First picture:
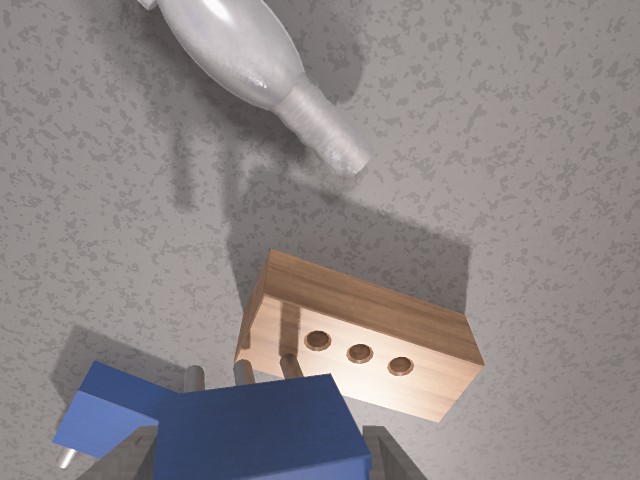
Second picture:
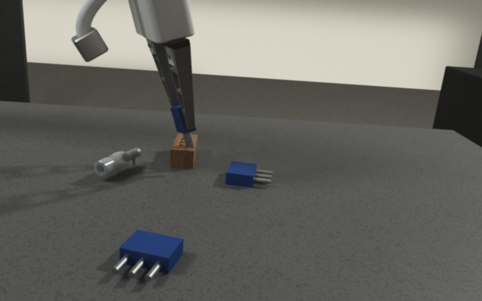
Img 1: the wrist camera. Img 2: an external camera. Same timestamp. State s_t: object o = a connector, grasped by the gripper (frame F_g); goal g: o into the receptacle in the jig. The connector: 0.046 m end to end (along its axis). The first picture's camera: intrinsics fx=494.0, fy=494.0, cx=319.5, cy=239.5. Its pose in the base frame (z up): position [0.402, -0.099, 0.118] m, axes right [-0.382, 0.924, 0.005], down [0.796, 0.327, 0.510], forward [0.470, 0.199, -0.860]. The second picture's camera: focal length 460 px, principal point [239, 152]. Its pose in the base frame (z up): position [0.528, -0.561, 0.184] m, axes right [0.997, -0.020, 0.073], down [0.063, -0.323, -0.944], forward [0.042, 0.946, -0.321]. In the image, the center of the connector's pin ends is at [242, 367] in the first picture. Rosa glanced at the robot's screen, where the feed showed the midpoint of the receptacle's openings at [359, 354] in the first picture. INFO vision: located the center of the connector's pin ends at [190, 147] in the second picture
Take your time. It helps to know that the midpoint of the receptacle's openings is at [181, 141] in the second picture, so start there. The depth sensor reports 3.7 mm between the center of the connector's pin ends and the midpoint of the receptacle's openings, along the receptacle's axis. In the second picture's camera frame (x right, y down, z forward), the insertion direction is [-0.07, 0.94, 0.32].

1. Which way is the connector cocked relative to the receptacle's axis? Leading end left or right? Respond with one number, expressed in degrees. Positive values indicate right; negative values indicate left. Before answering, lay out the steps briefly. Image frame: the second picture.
Leading end at [190, 147]
30 mm back along its center line: [183, 120]
If it were straight, that would be at [191, 120]
The difference has a component of 8.5 px left
At about 0.93 px/mm, that's 8.5 / 0.93 = 9.1 mm
Its tail end leans asin(9.1 / 30) = 18° that way, so its leading end points right
Answer: 18

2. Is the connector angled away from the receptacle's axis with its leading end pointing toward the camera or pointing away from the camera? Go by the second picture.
toward

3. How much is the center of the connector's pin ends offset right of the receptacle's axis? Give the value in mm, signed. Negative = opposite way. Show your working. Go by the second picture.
Leading end at [190, 147], receptacle at [181, 141]
Gap along the axis ≈ 3.7 mm
Pushed straight in, it lands at [190, 150]
Its miss has a component of 9.3 px right
Scale that way ≈ 0.9 px/mm
Offset = 9.3 / 0.9 = 10.3 mm
Answer: 10.3

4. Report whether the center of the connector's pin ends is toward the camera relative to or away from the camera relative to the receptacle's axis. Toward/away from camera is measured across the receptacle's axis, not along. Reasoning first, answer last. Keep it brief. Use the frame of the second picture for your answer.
The second picture: leading end at [190, 147], receptacle at [181, 141]
The first picture: leading end at [242, 367], receptacle at [359, 354]
Let g be the gap along the axis, d the offset away from the second picture's camera, and s the offset to the right in the second picture
s ≈ 10.4 mm
In the second picture it looks -5.3 mm out along the axis: 0.95 g + 0.31 d = -5.3
In the first picture it looks -30.4 mm across the axis (right is positive): 0.91 d - 0.42 s = -30.4
Solving: g = 3.8 mm, d = -28.6 mm
Answer: toward

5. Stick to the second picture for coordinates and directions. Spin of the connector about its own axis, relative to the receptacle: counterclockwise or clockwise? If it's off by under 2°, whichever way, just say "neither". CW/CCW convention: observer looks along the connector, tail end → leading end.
counterclockwise
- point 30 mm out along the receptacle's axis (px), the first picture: [370, 454]
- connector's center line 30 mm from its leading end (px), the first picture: [257, 444]
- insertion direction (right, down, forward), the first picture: [0.00, -0.51, 0.86]
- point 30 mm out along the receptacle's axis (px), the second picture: [182, 116]
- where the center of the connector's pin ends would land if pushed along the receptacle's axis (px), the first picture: [244, 357]

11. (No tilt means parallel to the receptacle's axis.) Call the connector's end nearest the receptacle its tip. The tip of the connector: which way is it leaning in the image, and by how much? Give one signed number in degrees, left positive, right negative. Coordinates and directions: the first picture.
13°

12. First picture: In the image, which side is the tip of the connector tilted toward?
Left
